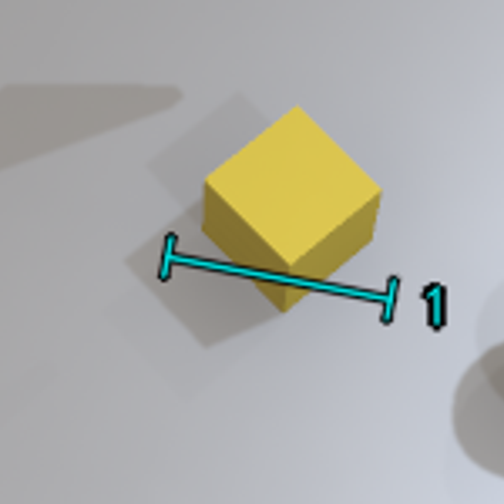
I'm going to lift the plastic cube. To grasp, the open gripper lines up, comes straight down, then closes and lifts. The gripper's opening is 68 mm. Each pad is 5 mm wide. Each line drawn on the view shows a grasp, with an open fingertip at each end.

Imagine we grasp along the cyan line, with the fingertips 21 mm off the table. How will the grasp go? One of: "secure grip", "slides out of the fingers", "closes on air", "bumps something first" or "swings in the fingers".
slides out of the fingers
